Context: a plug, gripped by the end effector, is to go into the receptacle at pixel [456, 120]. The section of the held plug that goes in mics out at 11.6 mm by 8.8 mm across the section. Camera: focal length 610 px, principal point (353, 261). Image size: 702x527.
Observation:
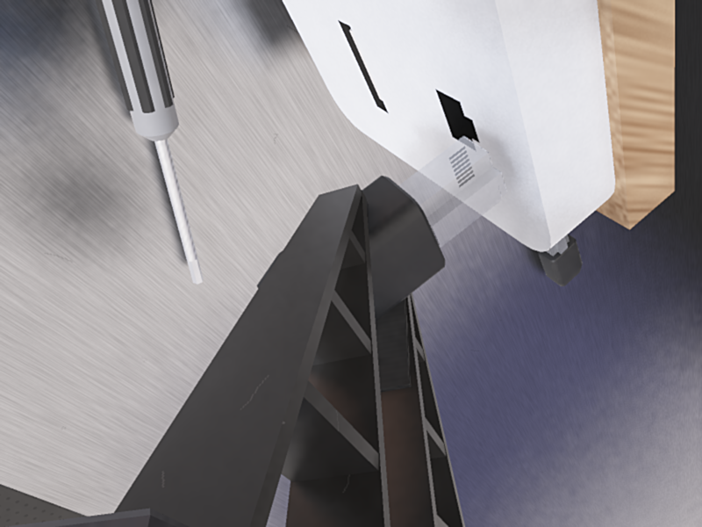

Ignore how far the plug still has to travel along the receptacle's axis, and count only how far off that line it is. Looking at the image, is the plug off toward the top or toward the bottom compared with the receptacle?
It's off toward the bottom of the image.

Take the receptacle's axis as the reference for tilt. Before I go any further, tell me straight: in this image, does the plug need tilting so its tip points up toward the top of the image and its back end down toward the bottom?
Yes

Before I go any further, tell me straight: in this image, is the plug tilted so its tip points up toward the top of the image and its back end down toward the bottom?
No

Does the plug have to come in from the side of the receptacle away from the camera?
No

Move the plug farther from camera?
Yes

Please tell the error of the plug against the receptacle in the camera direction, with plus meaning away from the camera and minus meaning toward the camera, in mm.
-10.6 mm
